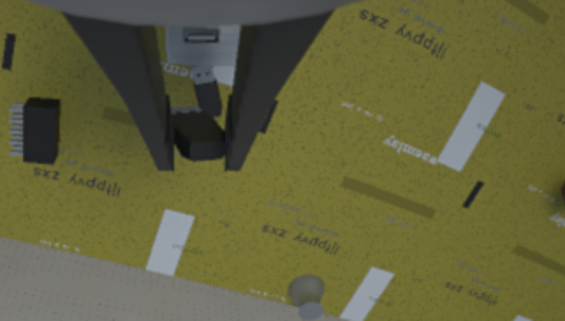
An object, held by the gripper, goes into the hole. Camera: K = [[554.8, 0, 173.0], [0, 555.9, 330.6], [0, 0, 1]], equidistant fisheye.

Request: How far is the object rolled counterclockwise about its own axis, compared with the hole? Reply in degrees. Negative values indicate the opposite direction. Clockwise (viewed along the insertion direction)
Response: 1.0
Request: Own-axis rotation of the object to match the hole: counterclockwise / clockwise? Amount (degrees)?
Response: Clockwise, 1.0 degrees
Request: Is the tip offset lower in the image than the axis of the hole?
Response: Yes
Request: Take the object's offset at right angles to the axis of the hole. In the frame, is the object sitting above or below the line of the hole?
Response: Below
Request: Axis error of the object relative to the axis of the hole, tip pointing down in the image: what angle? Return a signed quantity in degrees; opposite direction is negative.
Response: -7.1
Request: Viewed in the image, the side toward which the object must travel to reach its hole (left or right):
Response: Right
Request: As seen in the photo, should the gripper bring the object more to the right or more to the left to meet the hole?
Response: It should bring it more to the right.
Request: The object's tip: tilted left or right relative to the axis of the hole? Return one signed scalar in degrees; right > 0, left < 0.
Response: -13.8
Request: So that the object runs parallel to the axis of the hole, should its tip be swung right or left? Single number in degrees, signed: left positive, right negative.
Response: -13.8
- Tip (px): (181, 112)
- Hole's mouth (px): (201, 35)
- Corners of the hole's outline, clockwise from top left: (184, 29), (218, 29), (218, 42), (184, 41)
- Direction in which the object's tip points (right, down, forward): [-0.20, -0.66, 0.72]
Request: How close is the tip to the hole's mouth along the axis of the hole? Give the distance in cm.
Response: Can't tell exactly when looking along the axis: probably 0.40 to 2.70 cm. A look from the side would settle it.
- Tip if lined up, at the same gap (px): (201, 38)
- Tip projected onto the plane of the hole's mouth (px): (182, 105)
